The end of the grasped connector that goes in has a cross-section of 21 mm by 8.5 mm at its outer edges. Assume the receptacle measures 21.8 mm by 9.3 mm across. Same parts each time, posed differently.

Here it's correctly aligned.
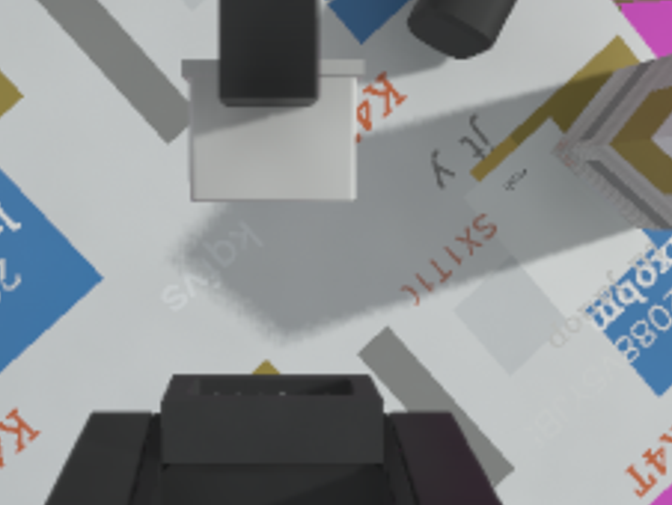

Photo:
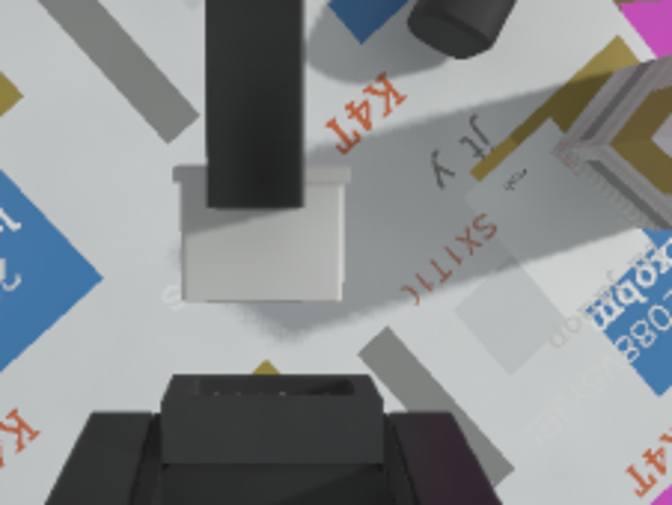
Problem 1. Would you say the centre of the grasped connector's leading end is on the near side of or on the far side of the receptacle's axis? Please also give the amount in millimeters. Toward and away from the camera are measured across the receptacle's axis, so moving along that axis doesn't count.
1.9 mm to the far side

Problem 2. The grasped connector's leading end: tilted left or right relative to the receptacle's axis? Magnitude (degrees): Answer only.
0.0 degrees

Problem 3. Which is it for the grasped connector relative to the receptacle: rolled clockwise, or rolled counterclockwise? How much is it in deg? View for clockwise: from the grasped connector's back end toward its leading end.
1.0 degrees clockwise

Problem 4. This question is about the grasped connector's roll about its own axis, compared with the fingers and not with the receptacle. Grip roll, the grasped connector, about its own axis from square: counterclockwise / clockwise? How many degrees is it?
0.0 degrees
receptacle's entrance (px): [271, 386]
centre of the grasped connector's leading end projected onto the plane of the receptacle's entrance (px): [262, 383]
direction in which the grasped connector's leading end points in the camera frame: [0.00, 0.99, 0.16]

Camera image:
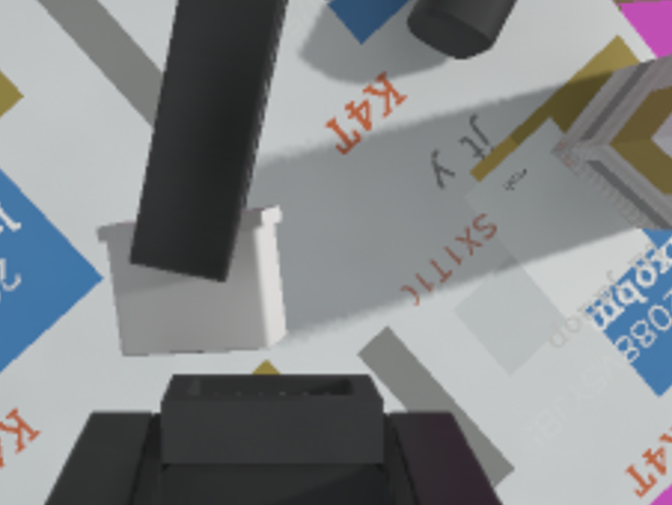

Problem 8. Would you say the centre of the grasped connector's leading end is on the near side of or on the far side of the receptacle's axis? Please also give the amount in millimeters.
0.8 mm to the far side

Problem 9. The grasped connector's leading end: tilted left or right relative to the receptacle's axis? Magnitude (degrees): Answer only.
6.5 degrees right

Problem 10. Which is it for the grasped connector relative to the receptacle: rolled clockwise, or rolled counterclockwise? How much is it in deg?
16.0 degrees clockwise

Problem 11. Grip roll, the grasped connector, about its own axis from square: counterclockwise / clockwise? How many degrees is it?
15.9 degrees clockwise
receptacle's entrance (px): [271, 386]
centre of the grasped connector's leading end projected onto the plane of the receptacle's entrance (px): [205, 385]
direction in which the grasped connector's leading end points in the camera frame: [0.11, 0.99, 0.12]

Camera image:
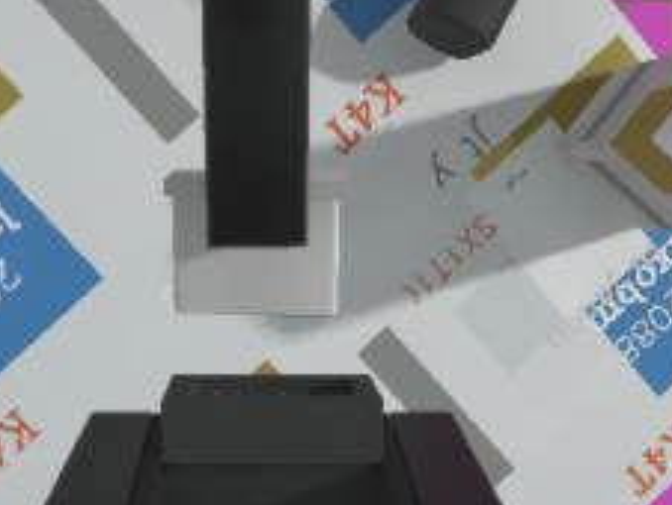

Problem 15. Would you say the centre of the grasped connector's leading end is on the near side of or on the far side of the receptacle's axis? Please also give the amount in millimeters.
0.1 mm to the far side

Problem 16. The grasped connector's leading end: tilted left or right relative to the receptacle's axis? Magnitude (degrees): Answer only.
0.2 degrees right

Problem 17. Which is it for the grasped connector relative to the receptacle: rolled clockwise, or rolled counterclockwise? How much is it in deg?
5.1 degrees clockwise

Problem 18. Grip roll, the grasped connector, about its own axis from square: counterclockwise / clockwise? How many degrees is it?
7.3 degrees clockwise
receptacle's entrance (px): [271, 386]
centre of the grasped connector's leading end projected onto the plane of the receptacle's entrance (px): [257, 386]
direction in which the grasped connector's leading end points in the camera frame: [0.00, 0.97, 0.26]

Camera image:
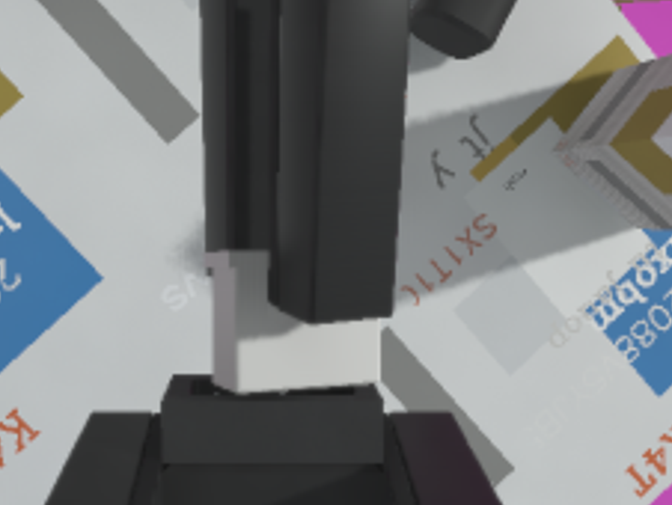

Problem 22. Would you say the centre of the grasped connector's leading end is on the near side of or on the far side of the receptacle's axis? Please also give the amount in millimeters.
1.7 mm to the near side

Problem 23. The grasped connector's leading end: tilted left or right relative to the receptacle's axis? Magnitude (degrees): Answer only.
0.4 degrees right

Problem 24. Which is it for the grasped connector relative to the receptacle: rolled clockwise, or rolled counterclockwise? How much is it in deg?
24.0 degrees counterclockwise

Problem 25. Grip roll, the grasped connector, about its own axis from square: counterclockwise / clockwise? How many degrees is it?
0.2 degrees clockwise
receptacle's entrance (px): [271, 386]
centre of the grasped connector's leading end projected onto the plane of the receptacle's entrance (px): [296, 389]
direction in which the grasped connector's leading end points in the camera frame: [0.01, 1.00, 0.03]

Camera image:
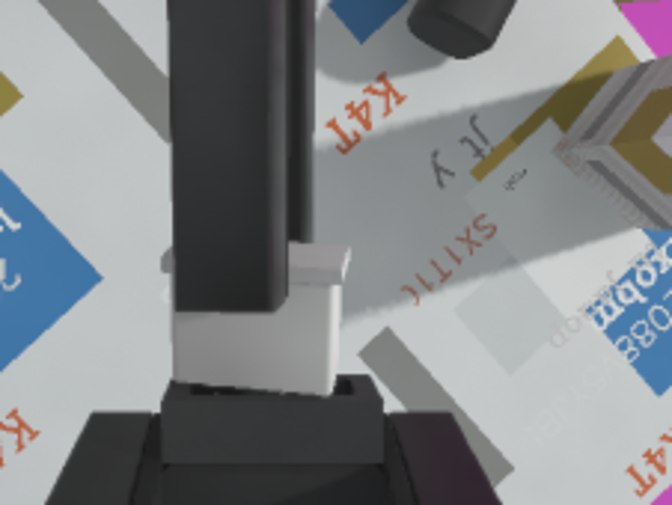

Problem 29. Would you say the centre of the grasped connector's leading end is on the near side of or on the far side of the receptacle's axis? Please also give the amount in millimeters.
0.4 mm to the near side

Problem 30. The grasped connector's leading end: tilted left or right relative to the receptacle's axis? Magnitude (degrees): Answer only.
0.3 degrees left

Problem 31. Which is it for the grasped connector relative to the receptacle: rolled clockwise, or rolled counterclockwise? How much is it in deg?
10.6 degrees clockwise

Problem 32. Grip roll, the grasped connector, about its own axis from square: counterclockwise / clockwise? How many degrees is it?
0.4 degrees counterclockwise
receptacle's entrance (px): [271, 386]
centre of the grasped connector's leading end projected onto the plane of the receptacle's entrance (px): [256, 387]
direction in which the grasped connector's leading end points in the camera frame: [0.00, 0.94, 0.35]

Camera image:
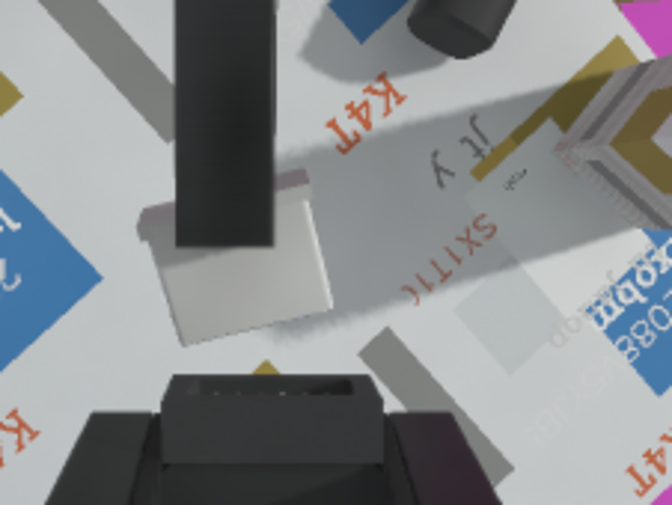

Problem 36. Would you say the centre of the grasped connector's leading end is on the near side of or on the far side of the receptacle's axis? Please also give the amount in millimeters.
2.9 mm to the far side

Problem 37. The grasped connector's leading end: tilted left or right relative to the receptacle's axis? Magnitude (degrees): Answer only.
14.3 degrees right

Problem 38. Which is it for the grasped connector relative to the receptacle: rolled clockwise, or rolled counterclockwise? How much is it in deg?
0.0 degrees

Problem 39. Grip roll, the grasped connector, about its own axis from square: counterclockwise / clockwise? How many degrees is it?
1.7 degrees clockwise
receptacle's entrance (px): [271, 386]
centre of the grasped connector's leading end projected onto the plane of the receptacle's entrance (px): [256, 381]
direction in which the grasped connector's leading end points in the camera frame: [0.25, 0.91, 0.33]

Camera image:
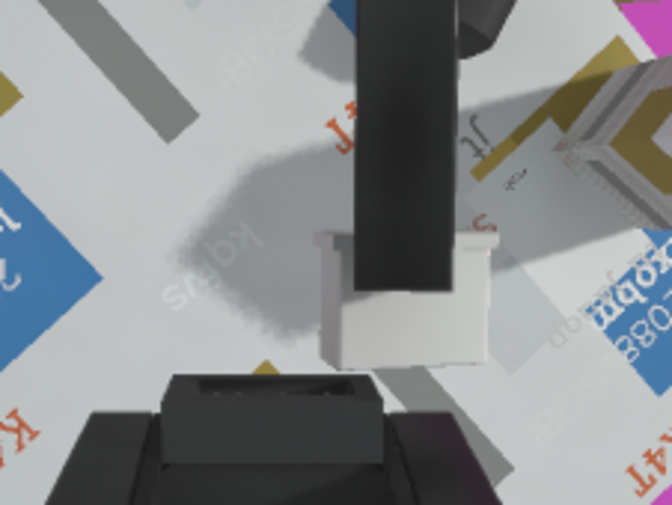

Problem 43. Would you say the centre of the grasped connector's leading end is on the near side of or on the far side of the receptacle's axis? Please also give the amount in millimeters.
2.6 mm to the far side

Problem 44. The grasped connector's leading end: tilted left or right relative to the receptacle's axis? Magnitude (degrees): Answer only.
0.0 degrees

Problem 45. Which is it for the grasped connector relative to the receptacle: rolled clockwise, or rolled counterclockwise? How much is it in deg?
12.4 degrees counterclockwise

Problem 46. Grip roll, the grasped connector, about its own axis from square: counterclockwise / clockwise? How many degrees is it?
20.1 degrees counterclockwise
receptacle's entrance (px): [271, 386]
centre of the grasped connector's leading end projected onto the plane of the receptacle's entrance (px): [402, 384]
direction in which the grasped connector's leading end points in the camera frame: [0.00, 0.99, 0.11]
